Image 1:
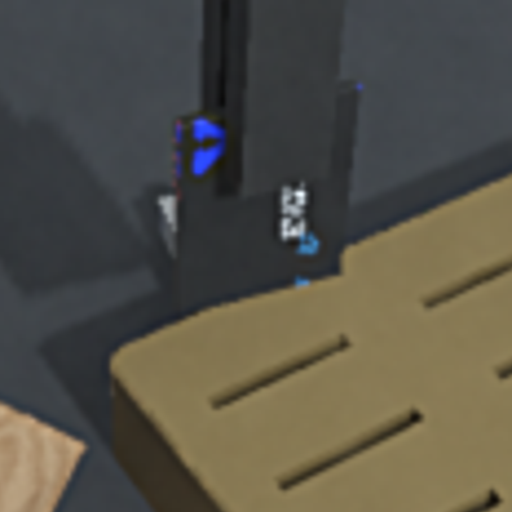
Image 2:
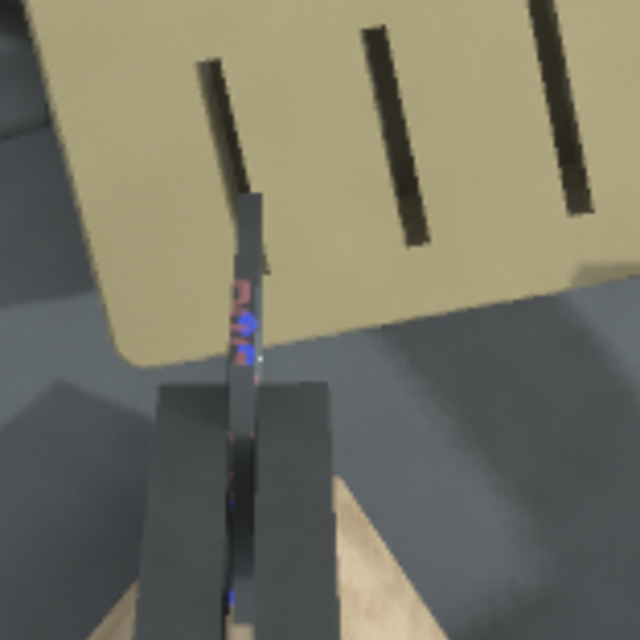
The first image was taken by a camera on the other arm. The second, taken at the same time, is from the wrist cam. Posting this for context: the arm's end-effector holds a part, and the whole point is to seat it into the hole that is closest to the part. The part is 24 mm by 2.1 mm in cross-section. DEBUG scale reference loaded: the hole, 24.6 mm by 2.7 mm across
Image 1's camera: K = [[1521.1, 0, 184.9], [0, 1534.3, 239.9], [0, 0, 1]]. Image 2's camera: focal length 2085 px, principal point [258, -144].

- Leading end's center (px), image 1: [257, 291]
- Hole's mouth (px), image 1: [280, 371]
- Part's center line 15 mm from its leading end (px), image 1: [262, 207]
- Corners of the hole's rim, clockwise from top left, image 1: [205, 397], [342, 333], [352, 345], [215, 410]
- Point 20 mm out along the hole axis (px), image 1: [287, 271]
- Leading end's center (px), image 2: [251, 308]
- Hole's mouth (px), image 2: [232, 169]
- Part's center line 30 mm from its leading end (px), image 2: [243, 483]
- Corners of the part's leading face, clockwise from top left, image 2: [239, 191], [261, 191], [263, 422], [242, 422]
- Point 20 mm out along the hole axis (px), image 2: [227, 256]
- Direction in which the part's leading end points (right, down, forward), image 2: [0.02, -0.26, 0.97]
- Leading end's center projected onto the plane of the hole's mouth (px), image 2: [254, 218]
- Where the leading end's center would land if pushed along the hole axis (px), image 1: [252, 390]
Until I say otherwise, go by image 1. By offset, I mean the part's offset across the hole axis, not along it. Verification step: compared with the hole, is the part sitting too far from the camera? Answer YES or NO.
NO
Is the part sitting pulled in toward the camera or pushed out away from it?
Pulled in toward the camera, 4.3 mm.
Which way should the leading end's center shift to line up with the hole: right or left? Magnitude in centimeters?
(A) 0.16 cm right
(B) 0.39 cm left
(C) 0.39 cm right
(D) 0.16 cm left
C
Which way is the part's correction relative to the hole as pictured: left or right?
Right
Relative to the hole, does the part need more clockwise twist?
No.
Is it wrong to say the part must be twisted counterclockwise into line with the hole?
No
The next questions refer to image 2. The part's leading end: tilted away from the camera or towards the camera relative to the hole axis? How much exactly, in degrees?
Away, 0.1 deg
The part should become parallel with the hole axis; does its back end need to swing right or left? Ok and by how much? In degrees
Right, 0.6 deg
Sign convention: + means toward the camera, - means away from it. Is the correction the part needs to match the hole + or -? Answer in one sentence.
The correction is +.
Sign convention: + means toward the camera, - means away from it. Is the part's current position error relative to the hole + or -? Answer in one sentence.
The error is -.
